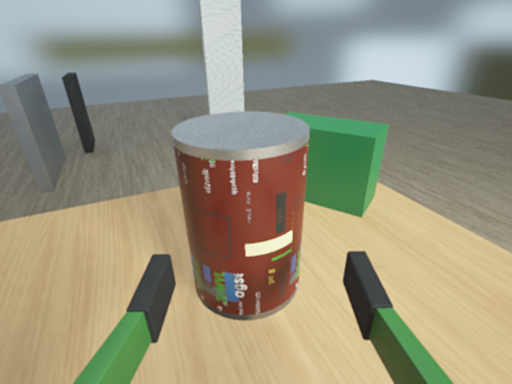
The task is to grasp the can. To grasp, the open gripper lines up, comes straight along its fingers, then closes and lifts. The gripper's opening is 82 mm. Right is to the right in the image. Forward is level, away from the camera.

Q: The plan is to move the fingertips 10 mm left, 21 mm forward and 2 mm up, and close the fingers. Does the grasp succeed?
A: No.

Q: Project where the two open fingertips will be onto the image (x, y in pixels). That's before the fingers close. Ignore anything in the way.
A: (164, 239) and (315, 237)

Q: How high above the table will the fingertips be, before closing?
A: 57 mm
